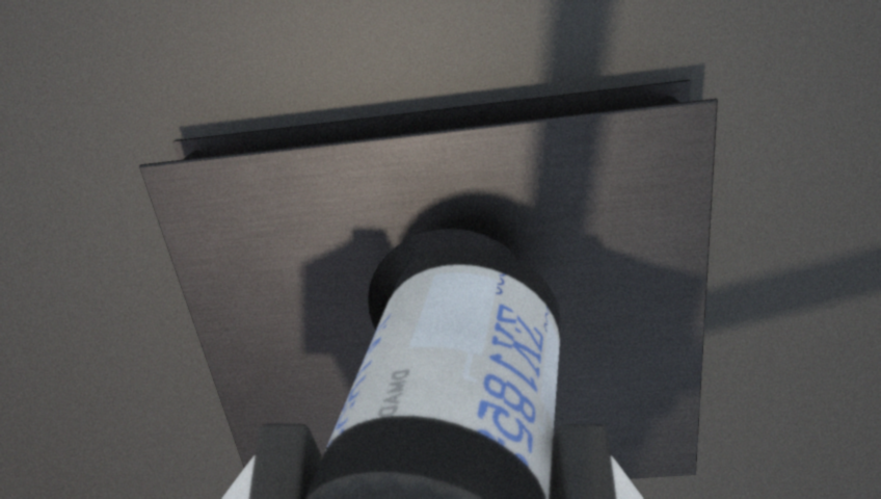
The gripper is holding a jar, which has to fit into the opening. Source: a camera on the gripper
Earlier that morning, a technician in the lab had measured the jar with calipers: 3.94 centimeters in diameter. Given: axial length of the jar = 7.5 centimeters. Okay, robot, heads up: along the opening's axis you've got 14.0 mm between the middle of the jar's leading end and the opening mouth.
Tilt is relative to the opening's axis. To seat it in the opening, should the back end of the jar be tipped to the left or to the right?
right
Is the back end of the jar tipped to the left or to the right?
left
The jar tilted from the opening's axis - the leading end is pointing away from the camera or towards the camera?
Towards
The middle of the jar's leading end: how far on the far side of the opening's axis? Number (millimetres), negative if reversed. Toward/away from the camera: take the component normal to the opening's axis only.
-7.0
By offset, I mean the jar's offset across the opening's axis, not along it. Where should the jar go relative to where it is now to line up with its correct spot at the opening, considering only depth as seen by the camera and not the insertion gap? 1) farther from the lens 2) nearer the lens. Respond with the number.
1
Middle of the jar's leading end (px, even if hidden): [476, 311]
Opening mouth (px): [451, 305]
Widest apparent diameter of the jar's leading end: 151 px
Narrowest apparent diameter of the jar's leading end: 116 px
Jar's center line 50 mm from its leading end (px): [432, 493]
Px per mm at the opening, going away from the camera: 3.3
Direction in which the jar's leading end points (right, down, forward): [0.20, -0.55, 0.81]
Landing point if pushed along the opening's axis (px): [475, 282]
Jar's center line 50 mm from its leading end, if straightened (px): [478, 470]
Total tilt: 12°
